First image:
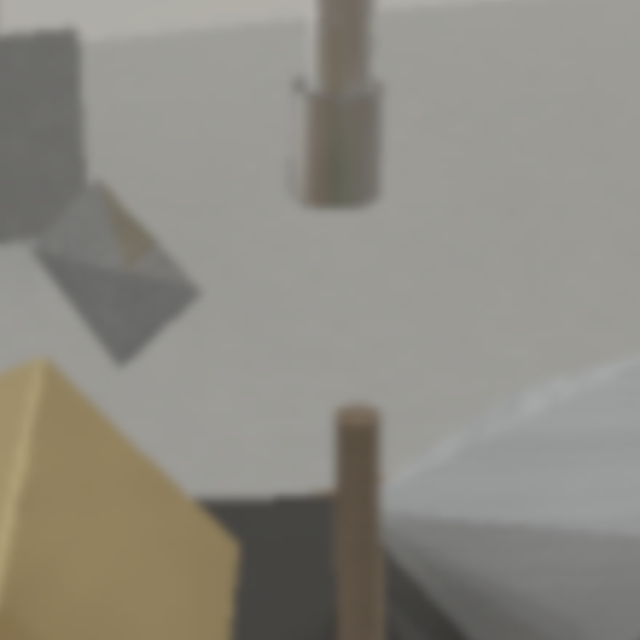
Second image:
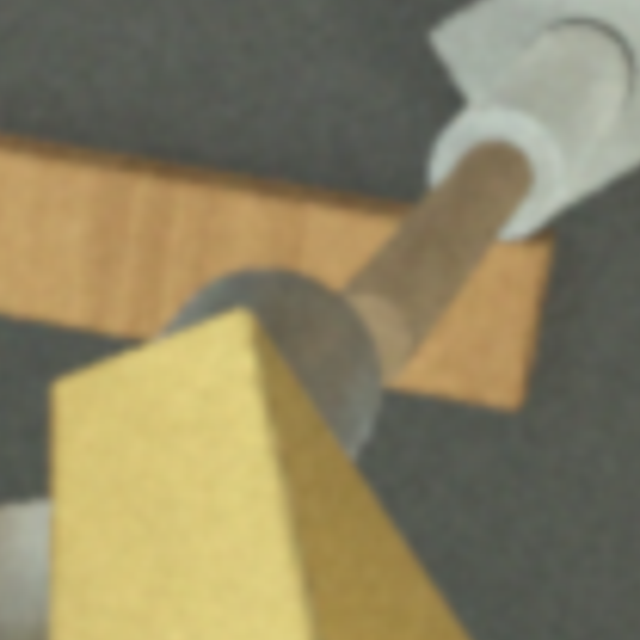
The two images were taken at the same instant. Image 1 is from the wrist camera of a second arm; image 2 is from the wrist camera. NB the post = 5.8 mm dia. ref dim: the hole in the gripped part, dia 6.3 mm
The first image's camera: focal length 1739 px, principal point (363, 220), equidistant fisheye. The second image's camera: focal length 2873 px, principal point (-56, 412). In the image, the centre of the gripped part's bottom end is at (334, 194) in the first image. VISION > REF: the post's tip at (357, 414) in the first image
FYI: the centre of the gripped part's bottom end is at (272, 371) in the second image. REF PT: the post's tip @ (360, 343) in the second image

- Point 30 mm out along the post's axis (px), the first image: (355, 173)
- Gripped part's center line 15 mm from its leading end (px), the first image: (338, 72)
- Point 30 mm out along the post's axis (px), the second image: (248, 482)
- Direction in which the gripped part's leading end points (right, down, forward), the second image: [0.31, -0.33, 0.89]
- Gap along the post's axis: 26 mm
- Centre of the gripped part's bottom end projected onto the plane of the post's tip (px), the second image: (368, 264)
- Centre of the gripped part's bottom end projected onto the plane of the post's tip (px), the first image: (337, 401)
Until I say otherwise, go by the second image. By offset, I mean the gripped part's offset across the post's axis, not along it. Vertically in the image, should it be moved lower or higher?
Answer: Lower
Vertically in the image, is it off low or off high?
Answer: High
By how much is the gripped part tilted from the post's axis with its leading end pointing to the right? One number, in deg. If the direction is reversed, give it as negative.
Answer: 0
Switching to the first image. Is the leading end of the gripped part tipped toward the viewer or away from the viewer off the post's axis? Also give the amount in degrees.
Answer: 4° away
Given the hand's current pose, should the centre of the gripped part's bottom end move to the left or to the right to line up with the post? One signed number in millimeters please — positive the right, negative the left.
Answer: 2
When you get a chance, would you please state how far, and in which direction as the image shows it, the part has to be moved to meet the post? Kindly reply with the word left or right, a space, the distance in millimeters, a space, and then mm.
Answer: right 2 mm
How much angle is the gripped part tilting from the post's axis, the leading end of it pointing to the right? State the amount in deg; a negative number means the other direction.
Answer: -3
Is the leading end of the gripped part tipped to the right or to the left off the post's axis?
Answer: Left
